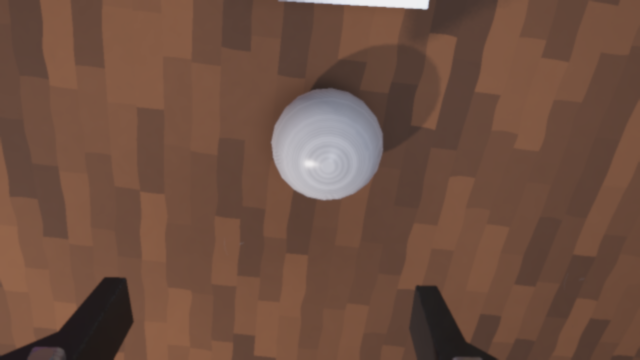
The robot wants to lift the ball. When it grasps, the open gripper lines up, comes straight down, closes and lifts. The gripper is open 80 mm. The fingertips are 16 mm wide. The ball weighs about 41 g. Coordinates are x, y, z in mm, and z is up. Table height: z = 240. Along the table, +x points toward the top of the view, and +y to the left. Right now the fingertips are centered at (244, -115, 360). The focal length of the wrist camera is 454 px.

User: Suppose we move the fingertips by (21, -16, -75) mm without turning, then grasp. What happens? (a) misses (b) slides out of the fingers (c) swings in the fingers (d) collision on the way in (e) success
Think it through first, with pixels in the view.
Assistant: Open fingertips: (227, 139) and (420, 146)
Their height above the table: 45 mm
Way in: clear.
The fingers overlap it by 6 mm from their tips.
They meet a corner or a slope.
That's too steep for friction to hold.
Answer: b
